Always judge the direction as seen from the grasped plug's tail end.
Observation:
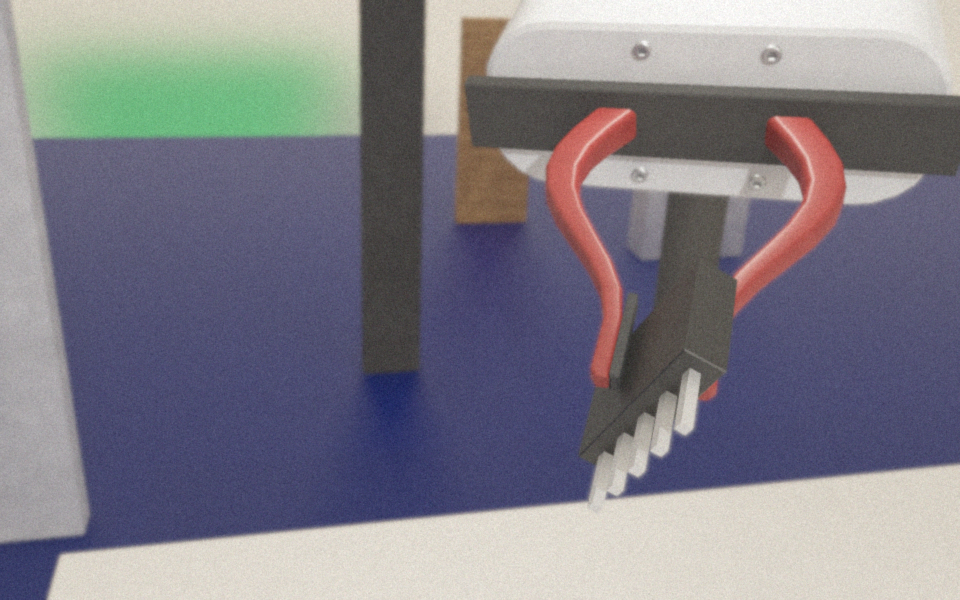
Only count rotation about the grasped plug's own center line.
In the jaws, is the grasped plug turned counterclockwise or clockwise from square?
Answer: Counterclockwise
